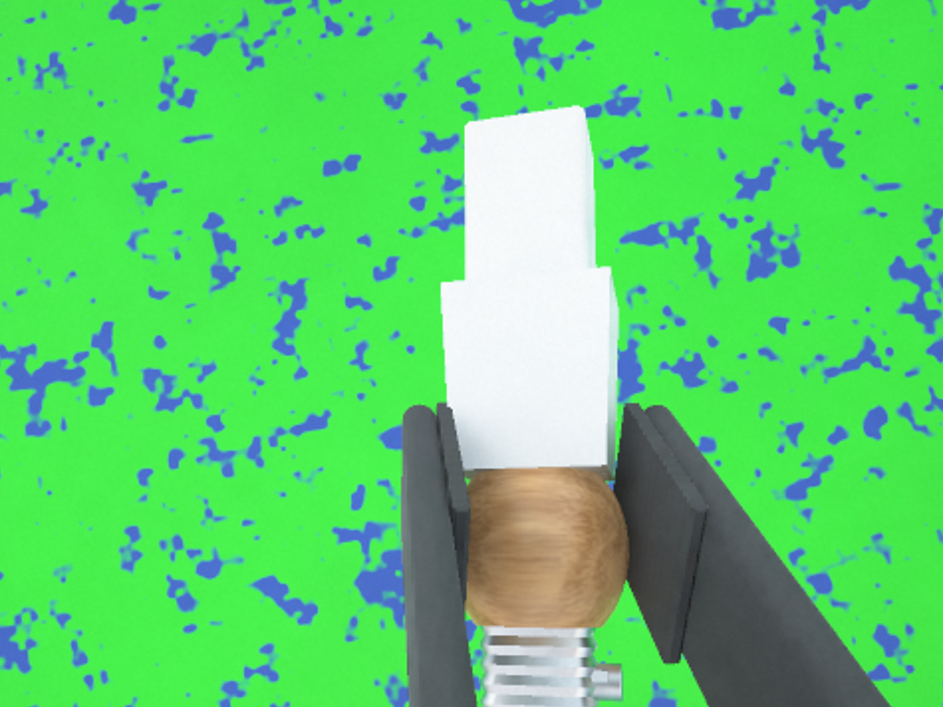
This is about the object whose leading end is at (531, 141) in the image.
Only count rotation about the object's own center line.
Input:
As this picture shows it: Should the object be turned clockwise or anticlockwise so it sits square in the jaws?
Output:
Clockwise
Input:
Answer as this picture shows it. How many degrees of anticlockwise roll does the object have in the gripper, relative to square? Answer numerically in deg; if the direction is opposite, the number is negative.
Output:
+18.1
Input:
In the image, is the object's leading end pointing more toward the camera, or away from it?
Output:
Away
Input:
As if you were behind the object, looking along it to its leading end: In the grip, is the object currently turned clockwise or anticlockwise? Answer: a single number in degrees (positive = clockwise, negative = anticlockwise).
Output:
-18.1
